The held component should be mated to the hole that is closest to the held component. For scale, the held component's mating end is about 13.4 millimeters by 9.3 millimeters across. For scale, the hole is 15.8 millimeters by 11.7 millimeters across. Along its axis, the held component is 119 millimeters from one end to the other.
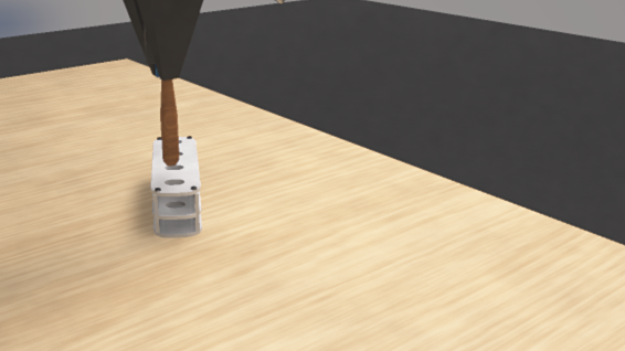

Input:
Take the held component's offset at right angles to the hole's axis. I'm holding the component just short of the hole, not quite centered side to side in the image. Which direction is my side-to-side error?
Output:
Leftward.
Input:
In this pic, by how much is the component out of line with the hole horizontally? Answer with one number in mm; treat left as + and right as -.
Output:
+2 mm
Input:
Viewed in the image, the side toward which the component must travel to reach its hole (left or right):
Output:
Right
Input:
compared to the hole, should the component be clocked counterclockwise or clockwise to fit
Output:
clockwise
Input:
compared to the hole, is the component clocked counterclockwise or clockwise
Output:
counterclockwise
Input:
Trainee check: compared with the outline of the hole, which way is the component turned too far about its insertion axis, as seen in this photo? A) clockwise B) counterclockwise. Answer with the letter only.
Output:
B
